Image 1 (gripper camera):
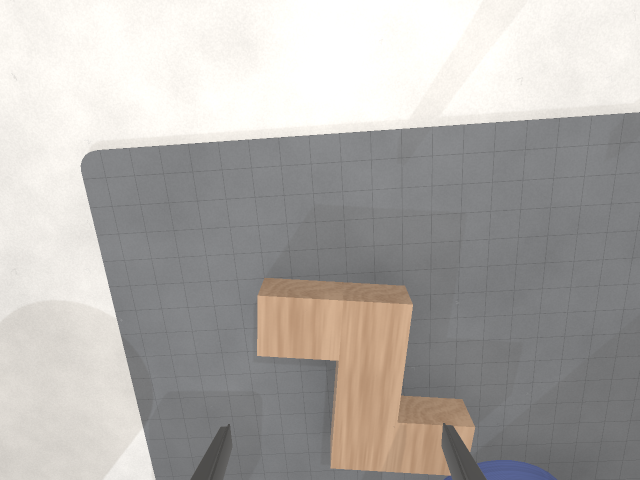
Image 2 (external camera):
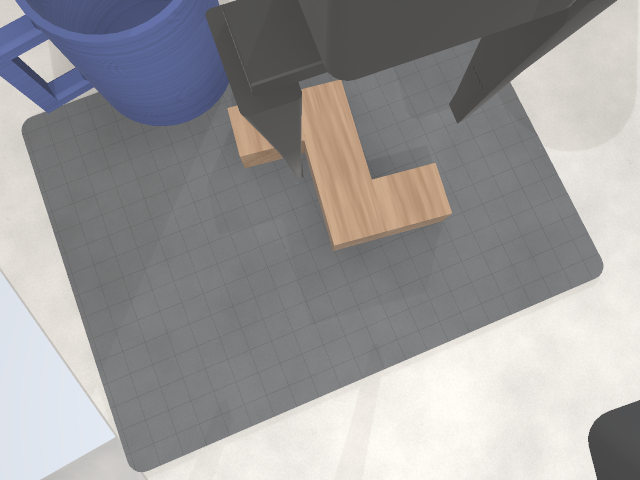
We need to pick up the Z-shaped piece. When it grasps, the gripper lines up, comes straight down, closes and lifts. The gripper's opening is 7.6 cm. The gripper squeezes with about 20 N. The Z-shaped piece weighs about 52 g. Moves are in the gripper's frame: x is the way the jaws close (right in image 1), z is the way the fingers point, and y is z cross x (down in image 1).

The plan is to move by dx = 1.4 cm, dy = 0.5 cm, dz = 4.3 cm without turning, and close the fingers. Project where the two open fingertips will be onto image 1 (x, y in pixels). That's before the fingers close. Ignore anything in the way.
(283, 375) and (448, 374)

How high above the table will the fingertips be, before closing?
1.0 cm

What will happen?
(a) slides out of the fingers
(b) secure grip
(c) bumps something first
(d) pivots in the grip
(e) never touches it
b

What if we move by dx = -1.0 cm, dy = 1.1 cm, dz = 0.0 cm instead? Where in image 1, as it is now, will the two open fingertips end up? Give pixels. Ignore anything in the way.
(206, 459) and (411, 459)

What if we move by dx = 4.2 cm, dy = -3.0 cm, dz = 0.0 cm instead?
(347, 362) and (575, 359)
